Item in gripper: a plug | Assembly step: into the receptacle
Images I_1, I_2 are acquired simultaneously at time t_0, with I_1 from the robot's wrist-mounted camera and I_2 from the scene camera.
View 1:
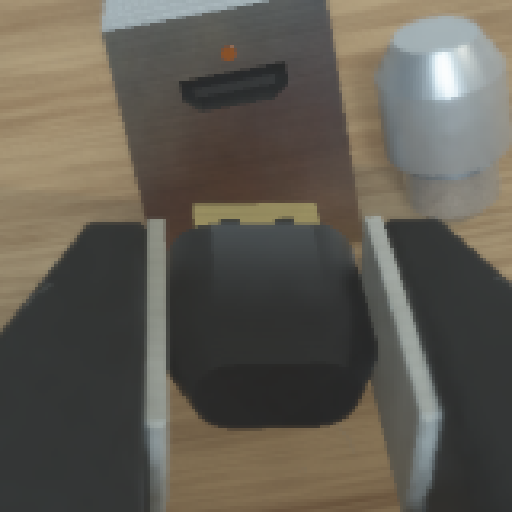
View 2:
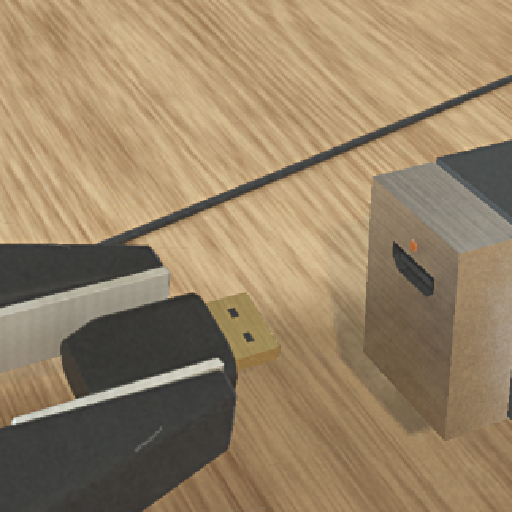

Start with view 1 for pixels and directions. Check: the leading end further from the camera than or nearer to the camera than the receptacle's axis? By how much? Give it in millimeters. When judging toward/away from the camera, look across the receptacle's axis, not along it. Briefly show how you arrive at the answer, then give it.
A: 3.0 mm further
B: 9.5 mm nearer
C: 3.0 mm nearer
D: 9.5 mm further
View 1: leading end at [253, 219], receptacle at [235, 88]
View 2: leading end at [262, 327], receptacle at [412, 271]
Let g be the gap along the axis, d the offset away from view 1's camera, and s the offset to the right in view 1
s ≈ 0.1 mm
In view 1 it looks 15.3 mm out along the axis: 0.42 g + 0.91 d = 15.3
In view 2 it looks 27.4 mm out along the axis: 0.89 g + 0.29 d - 0.35 s = 27.4
Solving: g = 29.8 mm, d = 3.0 mm
Answer: A
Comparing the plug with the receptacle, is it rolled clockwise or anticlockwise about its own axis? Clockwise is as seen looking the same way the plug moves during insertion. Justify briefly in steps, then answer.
Across its leading end, its midline runs from [193, 219] to [313, 218]
Matched to the receptacle, that would run from [194, 230] to [313, 208]
So it's rolled about 11° clockwise
Answer: Clockwise
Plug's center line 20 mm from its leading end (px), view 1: [267, 319]
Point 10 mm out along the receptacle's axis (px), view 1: [239, 121]
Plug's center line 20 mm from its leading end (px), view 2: [151, 359]
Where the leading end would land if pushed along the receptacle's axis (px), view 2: [411, 284]
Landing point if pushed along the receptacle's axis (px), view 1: [238, 107]
